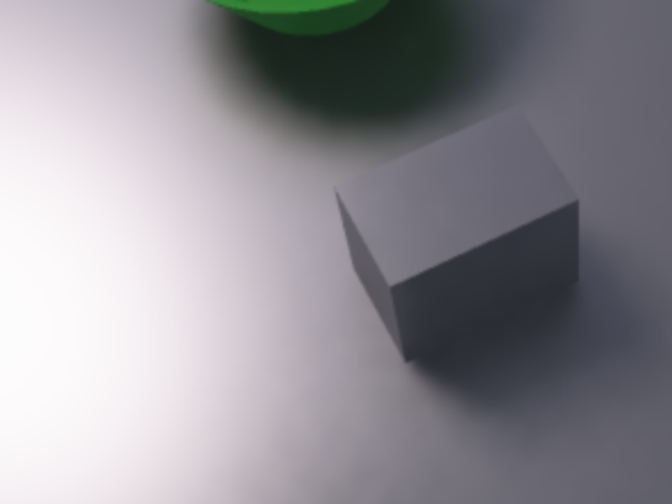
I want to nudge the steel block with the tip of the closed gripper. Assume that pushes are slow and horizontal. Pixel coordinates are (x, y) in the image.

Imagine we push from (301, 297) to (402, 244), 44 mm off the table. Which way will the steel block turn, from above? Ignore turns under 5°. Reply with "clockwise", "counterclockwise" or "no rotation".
no rotation
